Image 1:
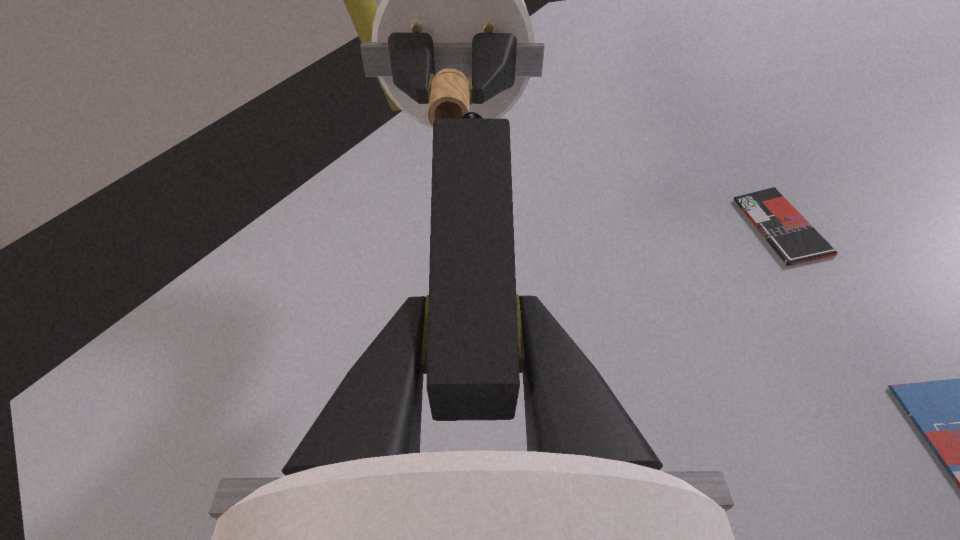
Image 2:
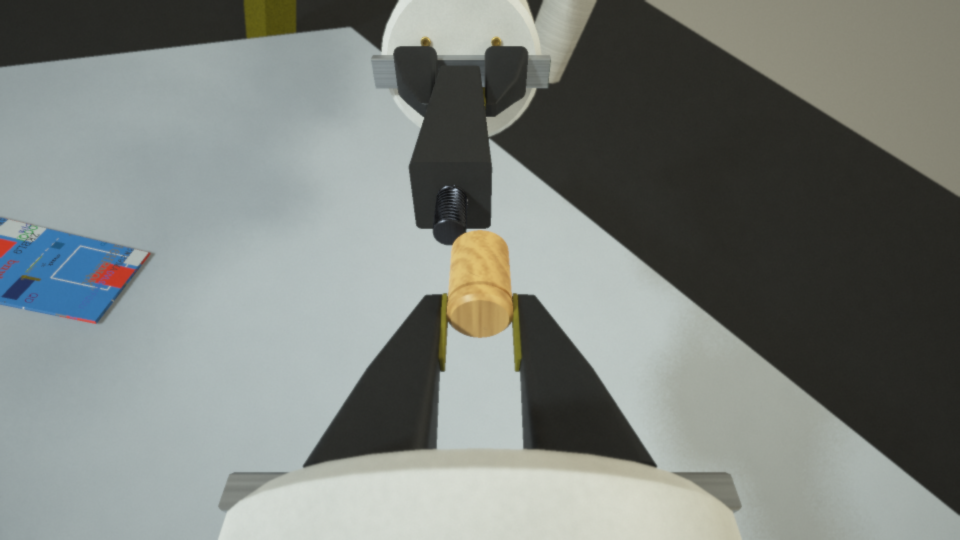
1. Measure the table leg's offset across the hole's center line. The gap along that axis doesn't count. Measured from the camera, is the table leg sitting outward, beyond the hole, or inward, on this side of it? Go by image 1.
Inward
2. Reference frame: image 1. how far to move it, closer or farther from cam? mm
farther, 1.6 mm
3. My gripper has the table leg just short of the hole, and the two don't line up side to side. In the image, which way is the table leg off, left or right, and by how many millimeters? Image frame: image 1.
Right, 8.7 mm
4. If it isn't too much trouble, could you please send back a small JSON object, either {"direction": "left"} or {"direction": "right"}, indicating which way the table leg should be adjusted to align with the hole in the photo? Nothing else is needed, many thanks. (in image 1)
{"direction": "left"}
